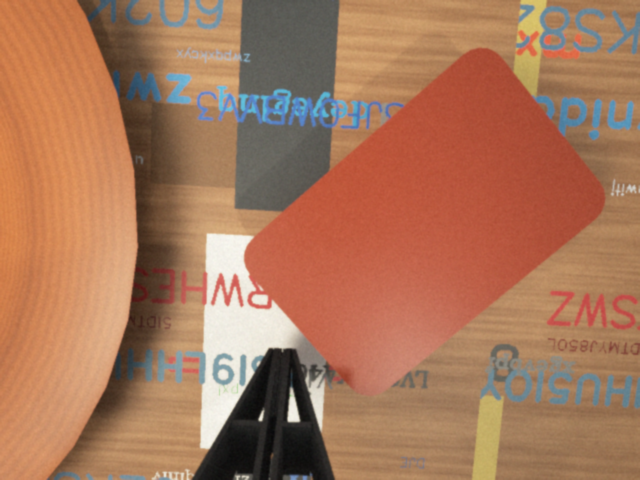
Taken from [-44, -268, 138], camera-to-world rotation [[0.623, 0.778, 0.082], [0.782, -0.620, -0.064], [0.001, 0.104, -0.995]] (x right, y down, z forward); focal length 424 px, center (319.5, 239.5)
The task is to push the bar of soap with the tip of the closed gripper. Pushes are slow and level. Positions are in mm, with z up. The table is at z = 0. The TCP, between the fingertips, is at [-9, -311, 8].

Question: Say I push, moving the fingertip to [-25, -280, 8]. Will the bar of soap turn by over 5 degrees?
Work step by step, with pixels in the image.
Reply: The push goes from [282, 366] to [328, 267].
In the image, it goes mostly up.
The center of mass is at [412, 225].
The push's line passes left of the center of mass.
Pushing up, left of the center of mass, turns it clockwise.
Answer: Yes.

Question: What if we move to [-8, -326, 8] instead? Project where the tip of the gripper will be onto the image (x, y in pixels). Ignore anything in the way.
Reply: [250, 396]

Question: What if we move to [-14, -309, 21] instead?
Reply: [273, 366]
